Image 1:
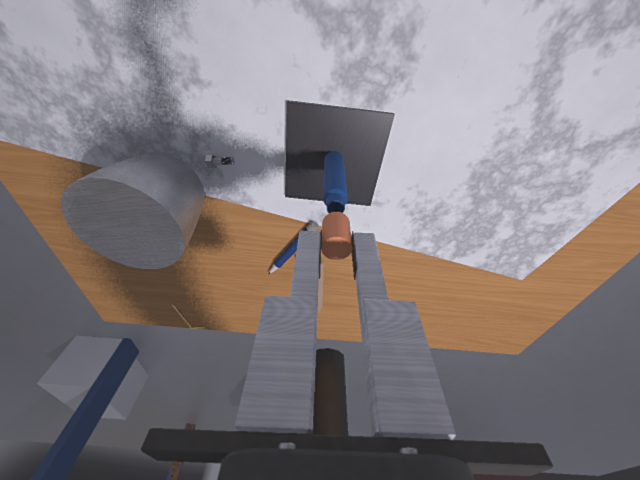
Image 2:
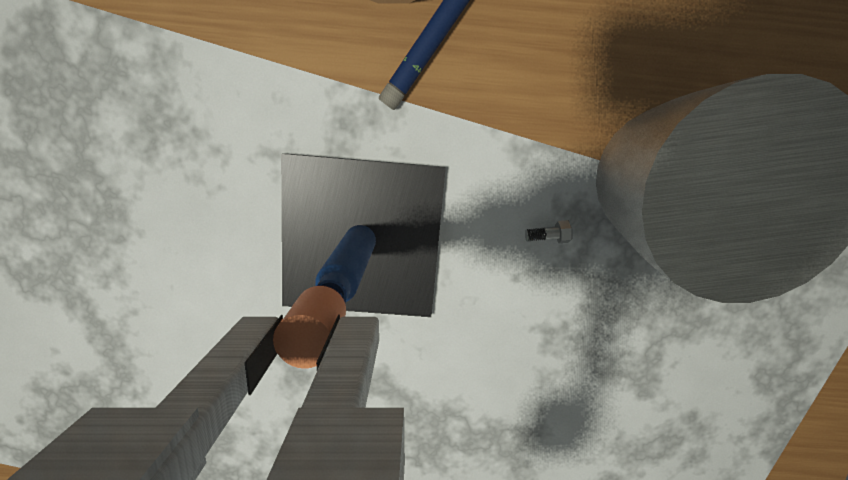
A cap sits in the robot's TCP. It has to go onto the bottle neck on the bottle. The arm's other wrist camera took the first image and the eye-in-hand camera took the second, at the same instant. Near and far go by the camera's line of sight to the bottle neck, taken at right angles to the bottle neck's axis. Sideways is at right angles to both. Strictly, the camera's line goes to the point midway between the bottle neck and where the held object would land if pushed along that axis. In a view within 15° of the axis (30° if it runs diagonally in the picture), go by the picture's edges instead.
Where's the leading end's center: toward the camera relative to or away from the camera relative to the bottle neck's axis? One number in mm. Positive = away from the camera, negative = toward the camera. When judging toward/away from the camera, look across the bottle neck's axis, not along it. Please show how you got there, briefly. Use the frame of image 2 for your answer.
Image 2: leading end at (321, 309), bottle neck at (330, 295)
Image 1: leading end at (335, 223), bottle neck at (335, 208)
Let g be the gap along the axis, d the offset away from image 2's camera, and s the offset to the right in image 2
s ≈ -0.6 mm
In image 2 it looks 6.1 mm out along the axis: 0.42 g + 0.91 d = 6.1
In image 1 it looks 10.2 mm out along the axis: 0.53 g - 0.7 d - 0.48 s = 10.2
Solving: g = 17.1 mm, d = -1.2 mm
Final answer: -1.2
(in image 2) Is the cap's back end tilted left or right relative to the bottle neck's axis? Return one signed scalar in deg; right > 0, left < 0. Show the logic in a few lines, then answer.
Leading end at (321, 309)
20 mm back along its center line: (308, 332)
If it were straight, that would be at (308, 333)
The difference has a component of 0.3 px left
At about 2.98 px/mm, that's 0.3 / 2.98 = 0.1 mm
Its back end leans asin(0.1 / 20) = 0° that way
Final answer: 0
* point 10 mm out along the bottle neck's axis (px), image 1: (336, 215)
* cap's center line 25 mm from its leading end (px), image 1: (336, 247)
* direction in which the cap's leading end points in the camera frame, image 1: [0.03, -0.64, 0.77]
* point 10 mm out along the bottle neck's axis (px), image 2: (325, 304)
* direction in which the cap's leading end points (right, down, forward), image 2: [0.00, -0.27, 0.96]
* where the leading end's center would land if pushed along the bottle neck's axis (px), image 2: (330, 292)
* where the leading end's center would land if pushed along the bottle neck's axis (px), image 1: (335, 209)
